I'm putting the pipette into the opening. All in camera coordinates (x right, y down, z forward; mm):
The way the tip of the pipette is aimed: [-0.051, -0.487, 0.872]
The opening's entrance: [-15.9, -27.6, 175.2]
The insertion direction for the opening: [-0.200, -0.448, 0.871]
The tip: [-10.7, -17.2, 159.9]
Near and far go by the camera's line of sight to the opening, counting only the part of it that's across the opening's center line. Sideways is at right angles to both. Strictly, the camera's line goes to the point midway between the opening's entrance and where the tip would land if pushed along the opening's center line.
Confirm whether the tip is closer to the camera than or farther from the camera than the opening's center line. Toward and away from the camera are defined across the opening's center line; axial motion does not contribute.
farther

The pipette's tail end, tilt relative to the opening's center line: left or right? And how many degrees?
left, 8.8°

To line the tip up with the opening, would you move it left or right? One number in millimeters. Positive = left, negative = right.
0.6
